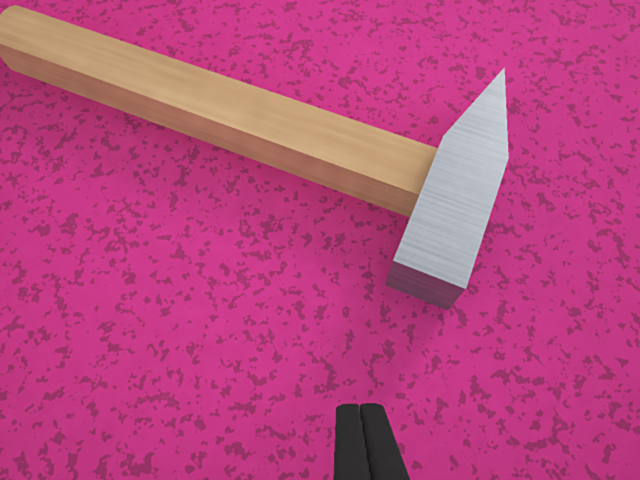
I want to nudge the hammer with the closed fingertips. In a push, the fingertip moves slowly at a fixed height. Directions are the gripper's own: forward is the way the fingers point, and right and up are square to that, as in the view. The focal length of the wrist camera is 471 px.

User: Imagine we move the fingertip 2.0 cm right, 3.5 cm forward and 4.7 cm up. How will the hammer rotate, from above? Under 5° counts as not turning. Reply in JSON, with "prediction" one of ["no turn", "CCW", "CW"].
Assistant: {"prediction": "no turn"}
